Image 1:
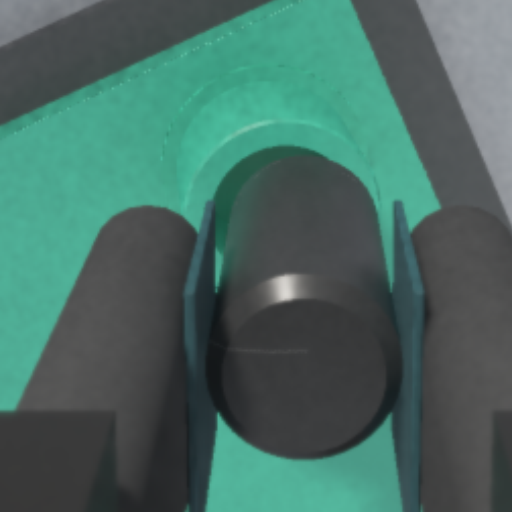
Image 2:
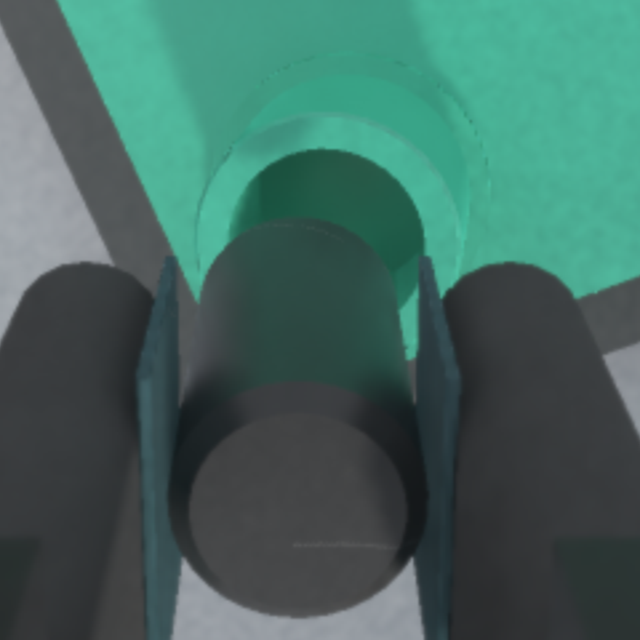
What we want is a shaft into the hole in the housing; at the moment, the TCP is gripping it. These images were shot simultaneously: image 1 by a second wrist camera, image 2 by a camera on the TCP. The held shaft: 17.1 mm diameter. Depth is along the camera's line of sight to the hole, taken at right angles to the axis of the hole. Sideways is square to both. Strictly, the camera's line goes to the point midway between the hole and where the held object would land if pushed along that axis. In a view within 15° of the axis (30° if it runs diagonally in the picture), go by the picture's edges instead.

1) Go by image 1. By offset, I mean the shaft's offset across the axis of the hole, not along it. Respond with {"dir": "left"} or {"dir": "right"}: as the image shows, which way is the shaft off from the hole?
{"dir": "right"}

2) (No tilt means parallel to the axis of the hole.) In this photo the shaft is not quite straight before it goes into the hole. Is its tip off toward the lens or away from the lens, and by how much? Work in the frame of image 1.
Away from the lens, 4°

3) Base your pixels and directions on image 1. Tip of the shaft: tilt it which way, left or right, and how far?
7° to the left

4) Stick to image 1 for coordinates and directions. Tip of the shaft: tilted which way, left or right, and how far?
7° to the right

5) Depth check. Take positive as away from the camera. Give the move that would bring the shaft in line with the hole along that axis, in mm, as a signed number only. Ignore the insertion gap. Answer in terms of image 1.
+2

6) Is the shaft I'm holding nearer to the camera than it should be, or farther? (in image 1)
It's nearer than it should be.

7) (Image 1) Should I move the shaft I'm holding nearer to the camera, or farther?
I should move it farther.
